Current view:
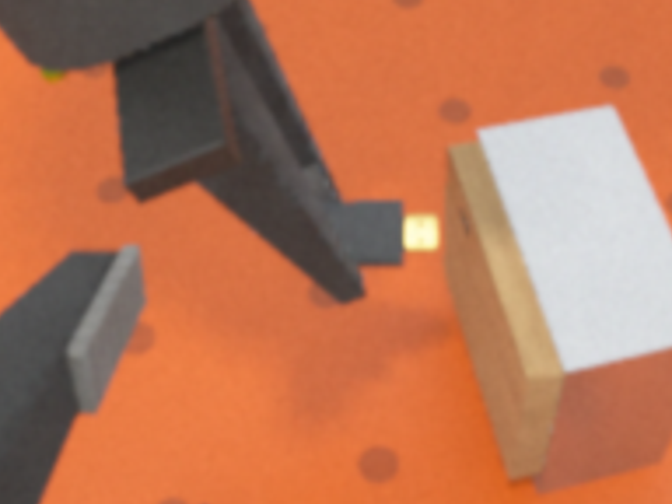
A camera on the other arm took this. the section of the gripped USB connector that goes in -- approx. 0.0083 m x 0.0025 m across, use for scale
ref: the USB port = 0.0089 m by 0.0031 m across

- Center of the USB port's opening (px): [464, 220]
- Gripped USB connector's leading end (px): [436, 233]
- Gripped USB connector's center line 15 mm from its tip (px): [368, 234]
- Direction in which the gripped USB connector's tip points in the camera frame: [1.00, -0.01, 0.04]
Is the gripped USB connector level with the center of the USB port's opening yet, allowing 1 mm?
No
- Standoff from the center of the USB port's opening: 11.6 mm
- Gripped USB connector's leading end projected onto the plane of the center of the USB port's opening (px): [486, 223]
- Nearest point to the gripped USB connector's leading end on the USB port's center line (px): [418, 229]
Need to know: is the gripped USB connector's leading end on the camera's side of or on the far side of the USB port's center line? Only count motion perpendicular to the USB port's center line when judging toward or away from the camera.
Camera's side
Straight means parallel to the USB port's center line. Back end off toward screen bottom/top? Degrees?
Toward screen top, 11°
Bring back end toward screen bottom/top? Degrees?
Toward screen bottom, 11°
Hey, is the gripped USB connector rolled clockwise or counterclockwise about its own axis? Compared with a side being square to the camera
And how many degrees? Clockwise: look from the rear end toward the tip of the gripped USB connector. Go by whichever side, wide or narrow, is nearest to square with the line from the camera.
Unclear from this view: somewhere between 18 deg clockwise and 26 deg counterclockwise. A closer look or another angle would help.
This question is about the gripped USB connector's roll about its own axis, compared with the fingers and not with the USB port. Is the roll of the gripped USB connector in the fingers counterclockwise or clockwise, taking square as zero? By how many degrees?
Can't tell exactly from this view: somewhere between 52 deg clockwise and 8 deg clockwise. I'd look again from closer, or from another side.
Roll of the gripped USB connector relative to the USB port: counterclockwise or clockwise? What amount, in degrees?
Unclear from this view: probably between 42 deg clockwise and 2 deg counterclockwise. I'd look again from closer, or from another side.
